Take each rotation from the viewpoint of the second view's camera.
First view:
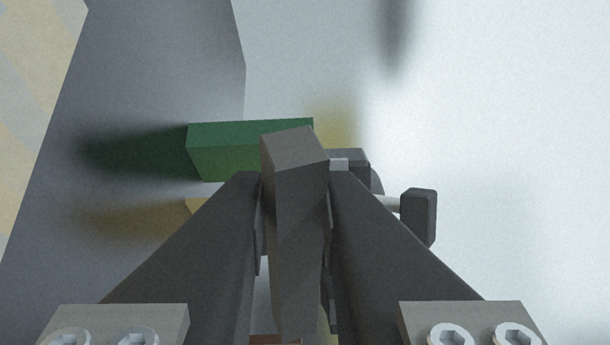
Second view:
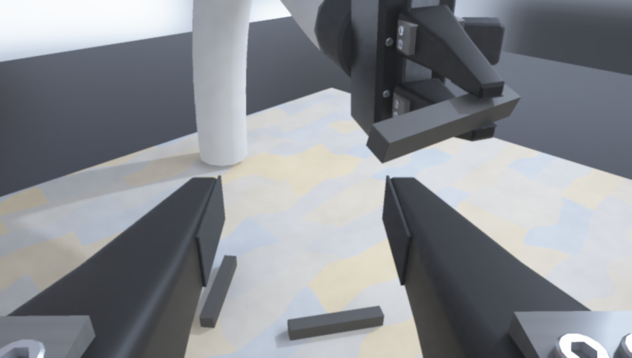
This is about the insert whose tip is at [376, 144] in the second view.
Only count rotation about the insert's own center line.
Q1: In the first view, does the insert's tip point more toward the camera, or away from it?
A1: away

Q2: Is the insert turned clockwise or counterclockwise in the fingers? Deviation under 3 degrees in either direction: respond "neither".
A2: clockwise

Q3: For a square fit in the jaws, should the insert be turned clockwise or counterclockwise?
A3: counterclockwise
